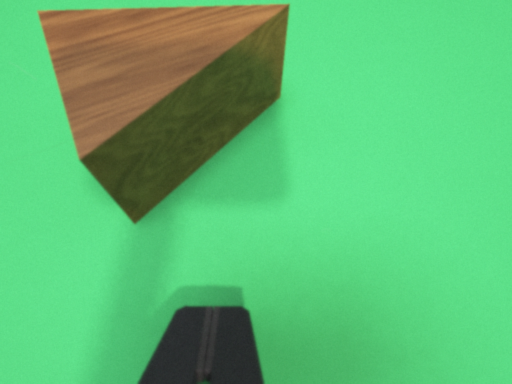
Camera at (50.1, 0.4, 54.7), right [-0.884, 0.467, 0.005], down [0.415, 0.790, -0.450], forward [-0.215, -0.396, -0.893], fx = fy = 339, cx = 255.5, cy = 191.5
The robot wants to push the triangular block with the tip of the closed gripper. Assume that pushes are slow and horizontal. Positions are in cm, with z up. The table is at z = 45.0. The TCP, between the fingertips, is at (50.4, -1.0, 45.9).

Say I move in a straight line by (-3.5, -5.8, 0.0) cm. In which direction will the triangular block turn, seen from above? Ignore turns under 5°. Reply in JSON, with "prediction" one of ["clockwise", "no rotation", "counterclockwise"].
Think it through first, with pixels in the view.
The push goes from (213, 310) to (237, 100).
In the view, it goes mostly up.
The center of mass is at (159, 99). Projected to the push's height, it's at (166, 120).
The push's line passes right of the center of mass.
Pushing up, right of the center of mass, turns it counterclockwise.
Answer: {"prediction": "counterclockwise"}
